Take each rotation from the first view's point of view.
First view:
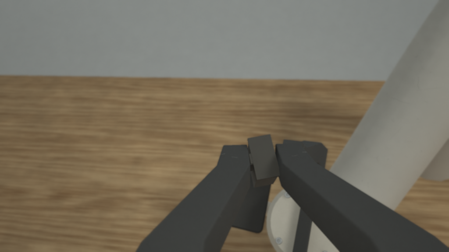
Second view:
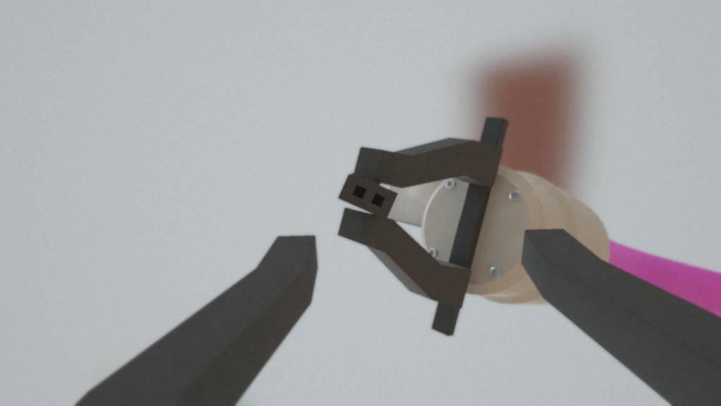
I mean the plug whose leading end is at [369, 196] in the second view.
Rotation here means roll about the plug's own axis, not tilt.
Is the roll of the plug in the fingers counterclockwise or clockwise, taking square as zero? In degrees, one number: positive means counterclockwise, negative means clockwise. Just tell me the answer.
9
